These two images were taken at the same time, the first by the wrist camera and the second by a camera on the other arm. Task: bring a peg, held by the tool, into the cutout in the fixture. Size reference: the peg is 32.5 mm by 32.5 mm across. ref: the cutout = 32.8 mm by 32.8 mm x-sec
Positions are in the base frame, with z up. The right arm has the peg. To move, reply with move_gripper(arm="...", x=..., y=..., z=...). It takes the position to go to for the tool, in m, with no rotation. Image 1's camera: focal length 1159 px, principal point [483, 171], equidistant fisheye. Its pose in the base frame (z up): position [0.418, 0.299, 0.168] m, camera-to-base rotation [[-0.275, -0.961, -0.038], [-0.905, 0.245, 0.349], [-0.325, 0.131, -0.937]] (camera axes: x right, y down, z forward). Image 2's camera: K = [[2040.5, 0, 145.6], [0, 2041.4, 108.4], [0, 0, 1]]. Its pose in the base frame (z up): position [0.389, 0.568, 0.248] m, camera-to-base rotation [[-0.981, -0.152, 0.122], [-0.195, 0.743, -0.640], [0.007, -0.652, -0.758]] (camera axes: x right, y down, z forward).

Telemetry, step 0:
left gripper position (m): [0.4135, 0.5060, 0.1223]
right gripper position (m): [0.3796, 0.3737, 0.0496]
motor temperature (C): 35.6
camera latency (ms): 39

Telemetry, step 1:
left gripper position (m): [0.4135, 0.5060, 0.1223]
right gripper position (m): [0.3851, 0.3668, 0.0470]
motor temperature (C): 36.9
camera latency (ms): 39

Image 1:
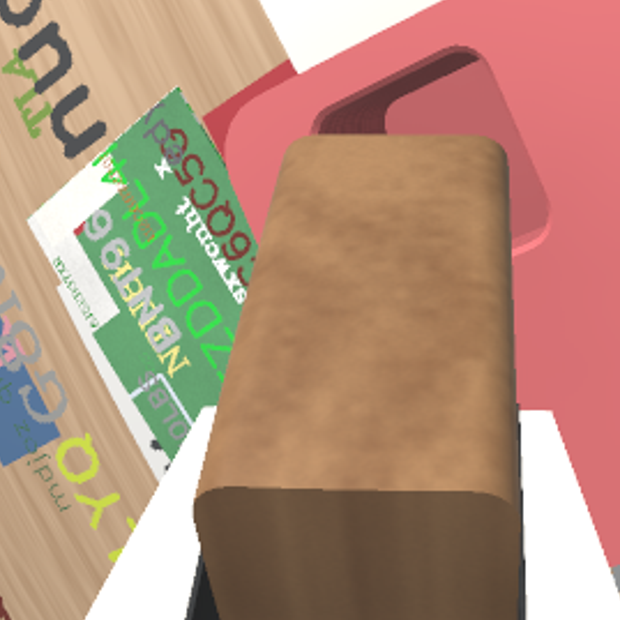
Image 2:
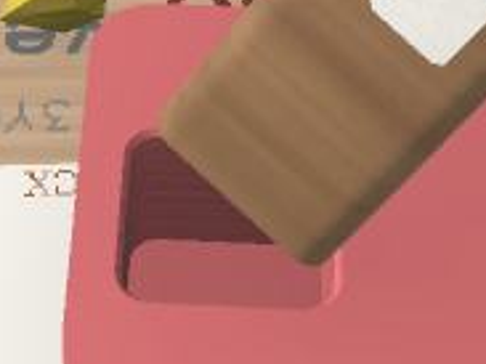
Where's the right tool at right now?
[0.3851, 0.3668, 0.0470]

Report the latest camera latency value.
39 ms

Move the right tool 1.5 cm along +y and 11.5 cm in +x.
move_gripper(arm="right", x=0.5001, y=0.3818, z=0.0470)

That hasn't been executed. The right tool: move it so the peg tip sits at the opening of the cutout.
move_gripper(arm="right", x=0.3911, y=0.3671, z=0.0302)
